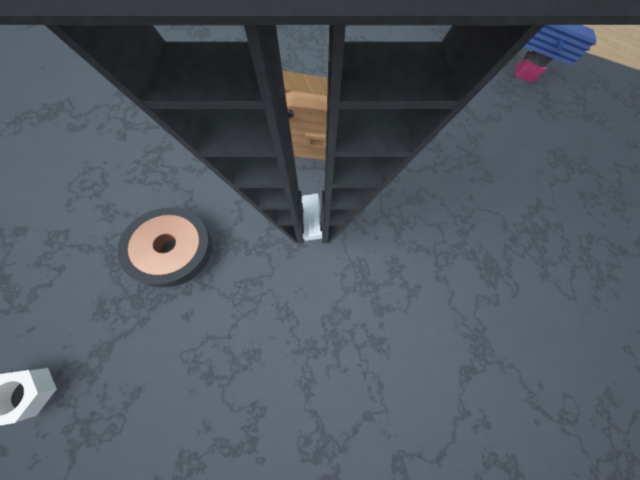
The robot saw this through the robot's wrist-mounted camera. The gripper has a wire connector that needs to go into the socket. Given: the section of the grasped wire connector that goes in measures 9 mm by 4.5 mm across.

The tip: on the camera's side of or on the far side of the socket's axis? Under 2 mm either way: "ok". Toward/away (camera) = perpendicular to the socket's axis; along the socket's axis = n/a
Camera's side
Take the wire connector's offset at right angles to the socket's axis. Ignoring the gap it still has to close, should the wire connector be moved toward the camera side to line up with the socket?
No
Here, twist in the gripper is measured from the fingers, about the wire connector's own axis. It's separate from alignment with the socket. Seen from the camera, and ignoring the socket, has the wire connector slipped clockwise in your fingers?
No
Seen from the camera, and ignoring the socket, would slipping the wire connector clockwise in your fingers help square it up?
Yes
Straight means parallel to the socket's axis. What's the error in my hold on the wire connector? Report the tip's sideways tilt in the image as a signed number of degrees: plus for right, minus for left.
-3°
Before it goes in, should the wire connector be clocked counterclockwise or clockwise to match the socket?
clockwise
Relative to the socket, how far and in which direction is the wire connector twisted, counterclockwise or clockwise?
It's twisted 21° counterclockwise.
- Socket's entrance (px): (316, 142)
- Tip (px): (310, 196)
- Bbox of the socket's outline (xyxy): [309, 139, 323, 145]
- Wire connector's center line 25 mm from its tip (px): (313, 235)
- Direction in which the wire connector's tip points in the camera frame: [-0.06, -0.93, 0.37]
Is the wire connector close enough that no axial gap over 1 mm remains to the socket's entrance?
No
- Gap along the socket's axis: 4.96 cm
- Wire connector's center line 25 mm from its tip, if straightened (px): (310, 235)
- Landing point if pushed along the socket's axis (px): (310, 132)
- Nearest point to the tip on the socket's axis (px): (317, 204)
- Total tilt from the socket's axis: 3°
